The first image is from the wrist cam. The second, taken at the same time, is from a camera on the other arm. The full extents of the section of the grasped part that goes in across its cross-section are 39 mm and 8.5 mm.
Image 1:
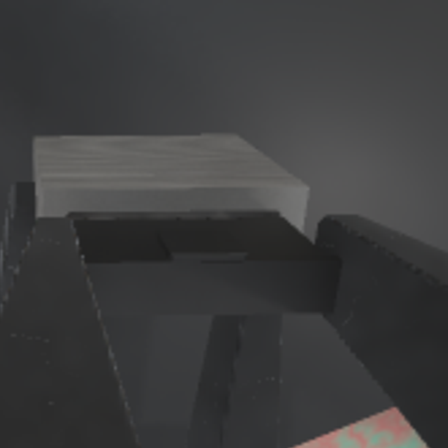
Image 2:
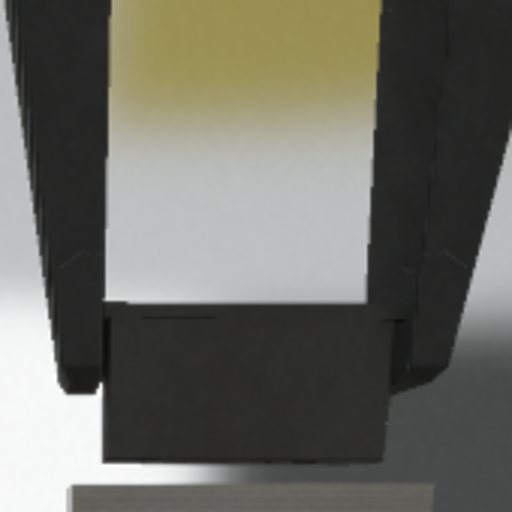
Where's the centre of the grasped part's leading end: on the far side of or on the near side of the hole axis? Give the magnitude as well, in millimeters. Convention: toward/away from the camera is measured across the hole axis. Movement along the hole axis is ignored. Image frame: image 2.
0.0 mm
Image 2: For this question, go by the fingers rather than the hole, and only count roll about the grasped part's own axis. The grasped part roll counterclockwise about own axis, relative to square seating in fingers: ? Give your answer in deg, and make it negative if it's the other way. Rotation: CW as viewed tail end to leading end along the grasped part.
0
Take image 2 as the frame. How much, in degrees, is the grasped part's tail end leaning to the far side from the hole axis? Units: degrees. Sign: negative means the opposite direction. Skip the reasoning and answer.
0
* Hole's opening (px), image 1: [171, 234]
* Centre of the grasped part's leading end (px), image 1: [175, 240]
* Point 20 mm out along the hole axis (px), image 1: [199, 278]
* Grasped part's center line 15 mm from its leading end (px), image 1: [197, 274]
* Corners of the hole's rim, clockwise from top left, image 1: [65, 212], [281, 210], [275, 255], [64, 257]
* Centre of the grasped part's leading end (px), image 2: [237, 463]
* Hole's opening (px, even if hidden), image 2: [236, 485]
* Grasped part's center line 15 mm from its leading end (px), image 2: [243, 353]
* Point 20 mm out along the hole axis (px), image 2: [243, 338]
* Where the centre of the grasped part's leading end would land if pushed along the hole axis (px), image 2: [236, 485]
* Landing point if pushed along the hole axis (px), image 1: [171, 234]
